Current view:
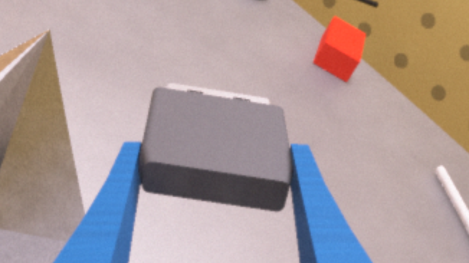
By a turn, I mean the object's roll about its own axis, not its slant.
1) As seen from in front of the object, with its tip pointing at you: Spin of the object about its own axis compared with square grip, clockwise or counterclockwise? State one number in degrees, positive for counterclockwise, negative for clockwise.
+9

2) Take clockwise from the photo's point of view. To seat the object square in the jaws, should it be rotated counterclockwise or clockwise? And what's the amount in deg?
counterclockwise, 9°
